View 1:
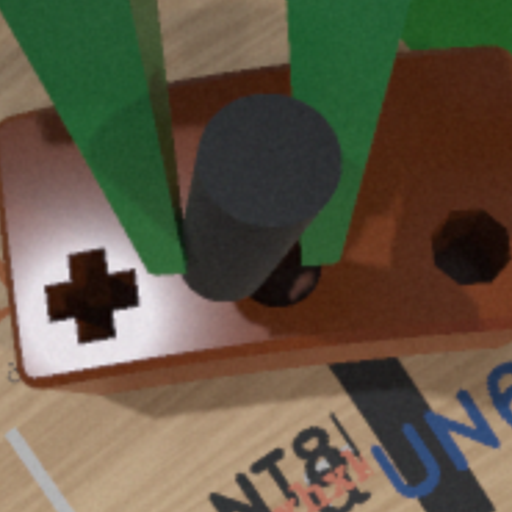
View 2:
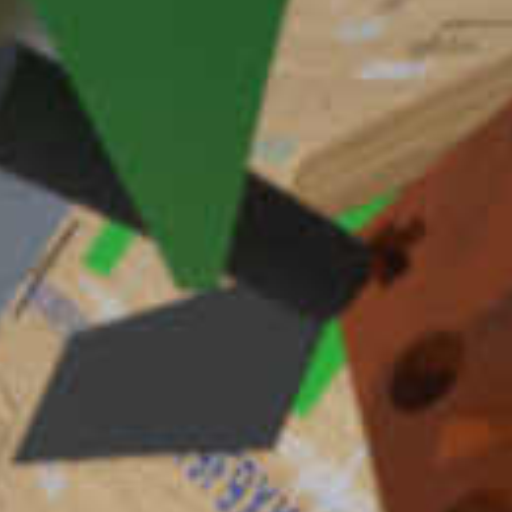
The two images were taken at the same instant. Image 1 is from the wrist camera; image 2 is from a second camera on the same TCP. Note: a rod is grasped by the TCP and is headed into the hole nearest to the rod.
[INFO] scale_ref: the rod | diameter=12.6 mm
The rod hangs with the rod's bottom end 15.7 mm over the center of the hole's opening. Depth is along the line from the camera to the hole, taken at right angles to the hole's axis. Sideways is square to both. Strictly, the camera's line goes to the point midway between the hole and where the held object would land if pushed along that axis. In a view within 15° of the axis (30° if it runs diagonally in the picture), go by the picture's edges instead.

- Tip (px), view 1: [223, 257]
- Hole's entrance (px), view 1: [278, 266]
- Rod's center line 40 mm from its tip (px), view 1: [257, 185]
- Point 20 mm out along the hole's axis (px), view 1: [265, 242]
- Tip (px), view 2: [331, 278]
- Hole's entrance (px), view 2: [426, 370]
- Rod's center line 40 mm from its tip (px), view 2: [62, 132]
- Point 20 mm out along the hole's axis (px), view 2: [315, 283]
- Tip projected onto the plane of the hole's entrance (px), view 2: [414, 344]
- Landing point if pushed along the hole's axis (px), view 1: [238, 274]
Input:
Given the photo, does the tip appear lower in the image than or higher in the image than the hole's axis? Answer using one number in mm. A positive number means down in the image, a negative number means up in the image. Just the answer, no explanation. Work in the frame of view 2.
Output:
-1.7
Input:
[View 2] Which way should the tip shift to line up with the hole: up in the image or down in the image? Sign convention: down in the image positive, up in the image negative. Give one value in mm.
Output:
1.7
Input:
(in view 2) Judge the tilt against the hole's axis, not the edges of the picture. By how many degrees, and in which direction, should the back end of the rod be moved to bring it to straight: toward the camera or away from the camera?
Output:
11°, away from the camera
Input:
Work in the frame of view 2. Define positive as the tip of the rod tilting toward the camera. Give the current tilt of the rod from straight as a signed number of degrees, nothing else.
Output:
-11
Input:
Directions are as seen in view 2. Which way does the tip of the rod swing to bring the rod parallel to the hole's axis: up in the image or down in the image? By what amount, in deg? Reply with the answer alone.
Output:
Down, 5 deg
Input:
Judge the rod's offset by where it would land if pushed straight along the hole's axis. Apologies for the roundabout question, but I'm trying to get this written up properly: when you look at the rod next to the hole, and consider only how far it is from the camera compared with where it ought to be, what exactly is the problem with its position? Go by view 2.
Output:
It's too far from the camera
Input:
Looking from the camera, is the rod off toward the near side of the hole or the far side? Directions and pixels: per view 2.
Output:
Far side
